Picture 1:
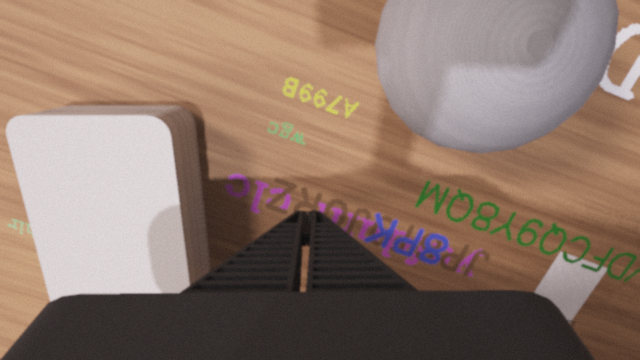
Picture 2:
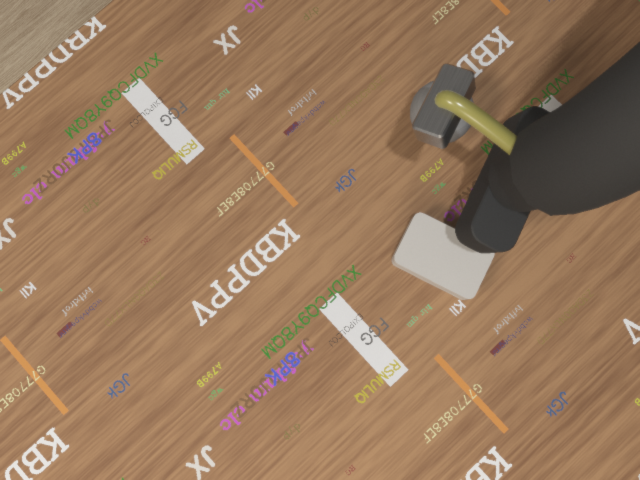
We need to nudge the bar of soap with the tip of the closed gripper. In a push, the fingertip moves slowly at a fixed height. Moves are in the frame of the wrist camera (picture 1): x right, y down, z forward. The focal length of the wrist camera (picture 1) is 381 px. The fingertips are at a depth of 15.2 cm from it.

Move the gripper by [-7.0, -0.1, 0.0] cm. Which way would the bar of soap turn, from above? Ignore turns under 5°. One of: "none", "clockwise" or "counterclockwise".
none
